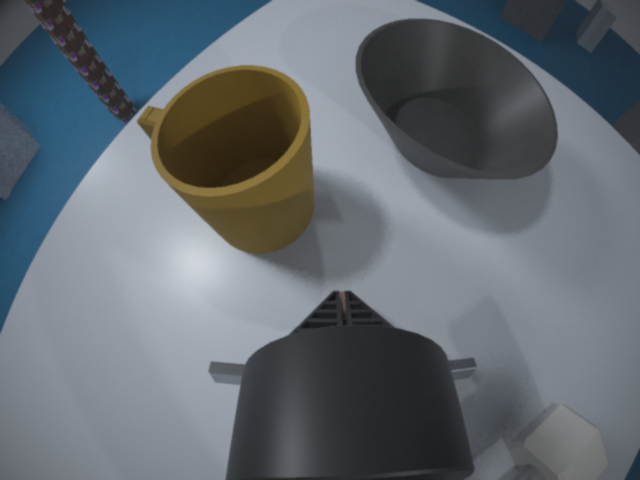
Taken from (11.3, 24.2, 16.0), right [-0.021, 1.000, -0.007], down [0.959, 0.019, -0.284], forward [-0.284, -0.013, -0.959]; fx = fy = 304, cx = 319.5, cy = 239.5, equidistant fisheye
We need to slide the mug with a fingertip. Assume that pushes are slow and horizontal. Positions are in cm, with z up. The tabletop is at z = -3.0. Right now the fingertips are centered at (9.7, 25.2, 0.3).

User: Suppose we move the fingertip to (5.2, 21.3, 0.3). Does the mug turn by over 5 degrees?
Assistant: No.
